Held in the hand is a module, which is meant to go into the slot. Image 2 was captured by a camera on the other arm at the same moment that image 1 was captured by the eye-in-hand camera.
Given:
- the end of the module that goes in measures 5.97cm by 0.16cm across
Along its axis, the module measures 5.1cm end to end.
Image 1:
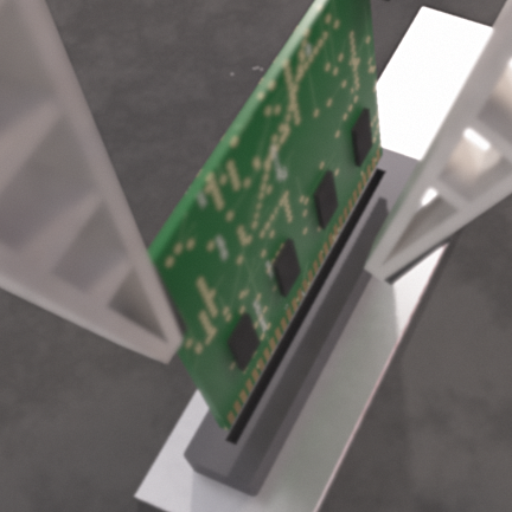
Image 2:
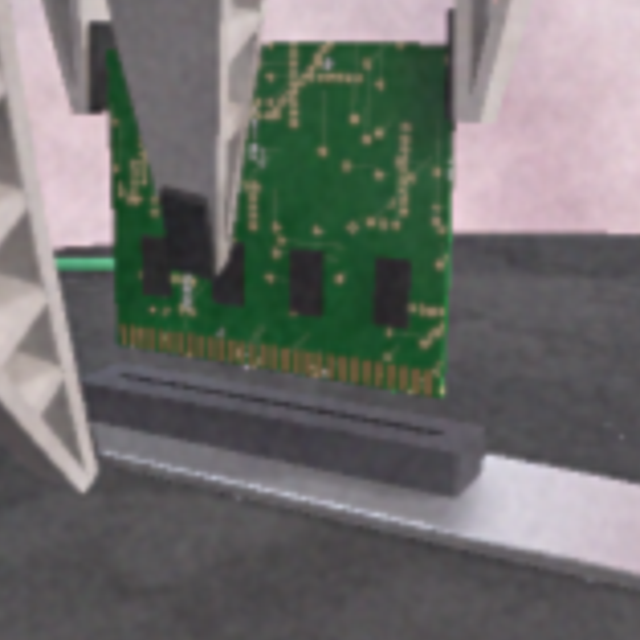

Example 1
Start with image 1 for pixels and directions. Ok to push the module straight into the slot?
Yes. It's lined up and straight, so slide it straight in.
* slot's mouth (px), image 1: (312, 294)
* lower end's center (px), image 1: (308, 280)
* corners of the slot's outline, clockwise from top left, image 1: (375, 169), (385, 173), (237, 442), (226, 437)
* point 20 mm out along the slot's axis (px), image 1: (298, 236)
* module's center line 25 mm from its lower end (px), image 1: (289, 200)
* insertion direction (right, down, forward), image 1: [0.00, 0.51, 0.86]
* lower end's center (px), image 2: (266, 368)
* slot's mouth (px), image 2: (266, 401)
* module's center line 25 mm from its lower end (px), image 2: (266, 211)
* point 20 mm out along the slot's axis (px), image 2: (266, 278)
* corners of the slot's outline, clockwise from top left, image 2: (119, 377), (126, 374), (440, 431), (435, 435)
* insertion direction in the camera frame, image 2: [-0.01, 0.92, 0.39]
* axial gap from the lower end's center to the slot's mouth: 5 mm
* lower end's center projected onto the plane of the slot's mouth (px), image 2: (267, 401)
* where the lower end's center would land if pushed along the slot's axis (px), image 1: (311, 294)

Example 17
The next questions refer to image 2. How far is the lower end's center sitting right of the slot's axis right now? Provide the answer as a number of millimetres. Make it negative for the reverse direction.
0
